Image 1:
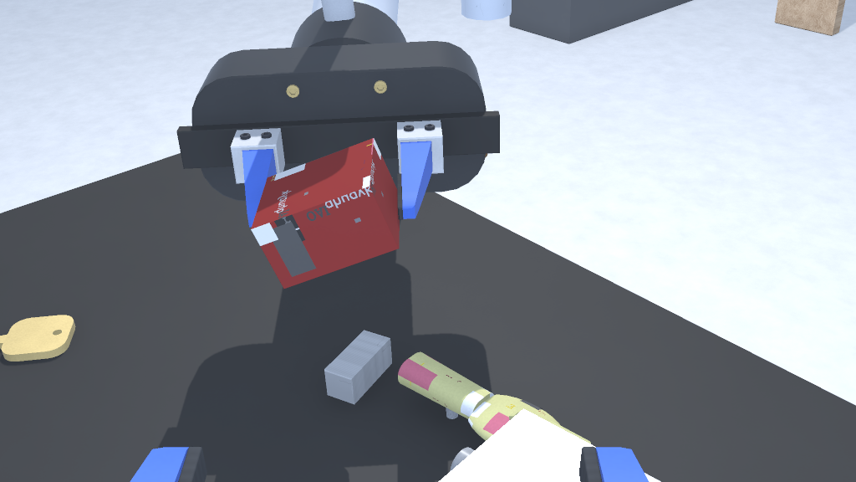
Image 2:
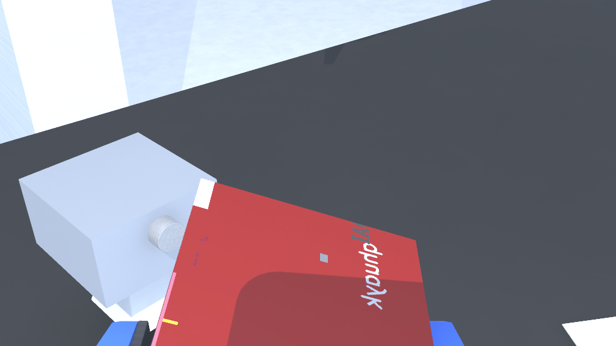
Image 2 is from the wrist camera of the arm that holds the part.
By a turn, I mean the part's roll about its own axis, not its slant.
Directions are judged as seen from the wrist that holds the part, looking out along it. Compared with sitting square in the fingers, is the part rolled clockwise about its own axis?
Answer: yes

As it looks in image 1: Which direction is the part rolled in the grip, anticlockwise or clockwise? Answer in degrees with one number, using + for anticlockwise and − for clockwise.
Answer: 19.1

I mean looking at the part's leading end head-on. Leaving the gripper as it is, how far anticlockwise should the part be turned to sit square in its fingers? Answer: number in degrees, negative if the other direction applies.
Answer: -19.1

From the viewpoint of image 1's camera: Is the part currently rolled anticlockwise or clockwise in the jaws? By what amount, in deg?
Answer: 19.1° anticlockwise
